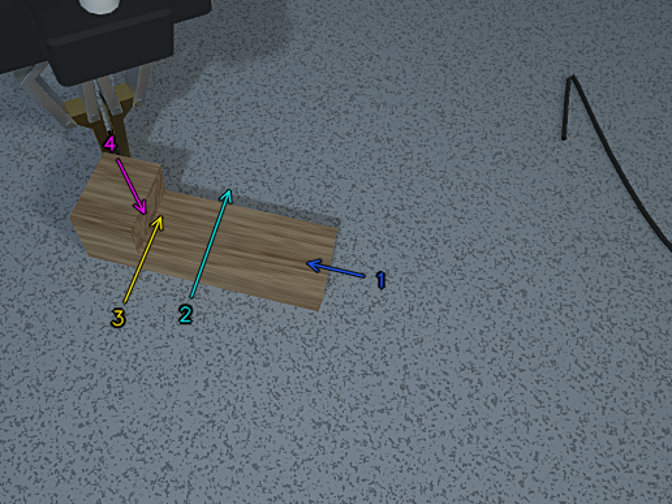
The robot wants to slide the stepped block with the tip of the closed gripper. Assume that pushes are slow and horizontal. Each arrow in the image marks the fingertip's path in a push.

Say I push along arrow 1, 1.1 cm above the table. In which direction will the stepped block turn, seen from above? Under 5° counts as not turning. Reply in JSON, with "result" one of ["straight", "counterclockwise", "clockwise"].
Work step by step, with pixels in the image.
The push goes from (363, 276) to (308, 263).
In the image, it goes mostly left.
The center of mass is at (190, 233).
The push's line passes through the center of mass.
Pushing left, through the center of mass, slides it with almost no turn.
Answer: {"result": "straight"}
